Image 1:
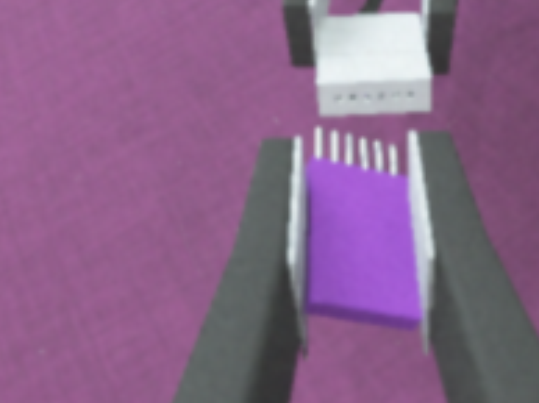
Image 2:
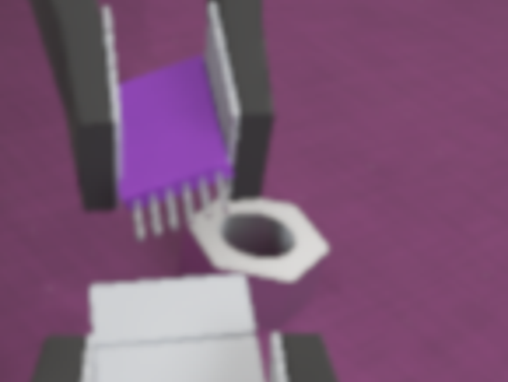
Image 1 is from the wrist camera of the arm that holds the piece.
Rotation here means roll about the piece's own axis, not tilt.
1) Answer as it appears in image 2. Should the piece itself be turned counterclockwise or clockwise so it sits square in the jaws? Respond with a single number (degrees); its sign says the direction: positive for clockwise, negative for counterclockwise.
22
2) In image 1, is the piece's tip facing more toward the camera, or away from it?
away
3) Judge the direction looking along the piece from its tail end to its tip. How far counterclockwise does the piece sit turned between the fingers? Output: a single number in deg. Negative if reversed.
-22
